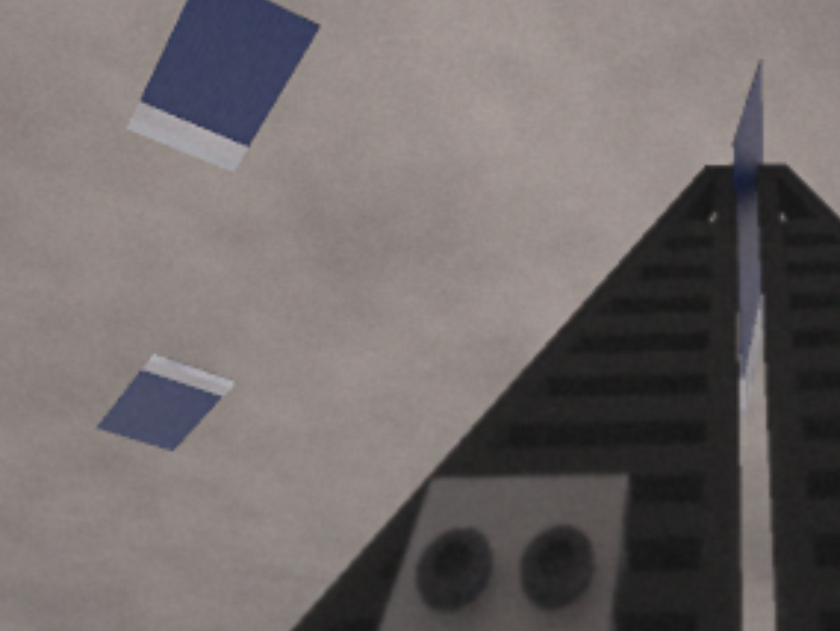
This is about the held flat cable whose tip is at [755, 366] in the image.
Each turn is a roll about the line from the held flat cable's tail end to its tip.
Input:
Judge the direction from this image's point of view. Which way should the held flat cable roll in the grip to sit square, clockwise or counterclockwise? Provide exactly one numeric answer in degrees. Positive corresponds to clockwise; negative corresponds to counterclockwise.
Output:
-10.7
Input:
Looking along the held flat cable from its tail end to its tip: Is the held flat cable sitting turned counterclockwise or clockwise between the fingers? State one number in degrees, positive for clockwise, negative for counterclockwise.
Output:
10.7
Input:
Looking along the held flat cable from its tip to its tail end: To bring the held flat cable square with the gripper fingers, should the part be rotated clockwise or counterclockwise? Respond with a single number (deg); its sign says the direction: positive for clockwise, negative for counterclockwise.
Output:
10.7
